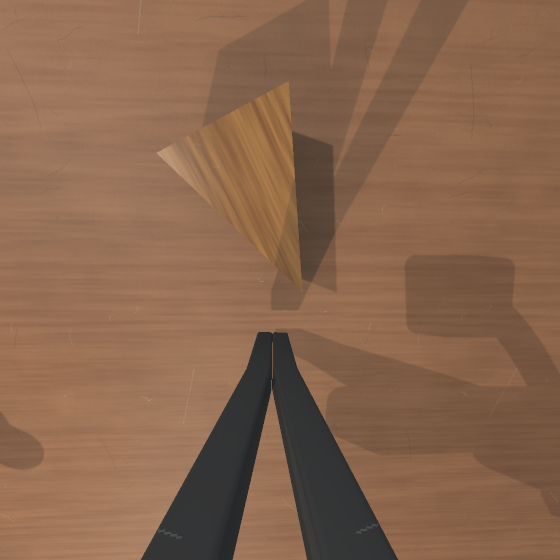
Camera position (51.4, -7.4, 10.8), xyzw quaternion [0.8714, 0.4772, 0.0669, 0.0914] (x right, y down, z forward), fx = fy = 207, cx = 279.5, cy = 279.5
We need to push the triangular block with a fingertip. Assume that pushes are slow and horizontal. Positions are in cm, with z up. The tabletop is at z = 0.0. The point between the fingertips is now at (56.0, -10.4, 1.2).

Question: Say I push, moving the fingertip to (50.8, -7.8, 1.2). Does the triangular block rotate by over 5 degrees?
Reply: Yes.

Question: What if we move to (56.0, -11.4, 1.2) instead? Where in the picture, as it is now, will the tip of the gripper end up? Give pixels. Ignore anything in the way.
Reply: (257, 351)

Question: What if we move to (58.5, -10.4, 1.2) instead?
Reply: (298, 378)

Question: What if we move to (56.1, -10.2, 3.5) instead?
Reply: (278, 370)
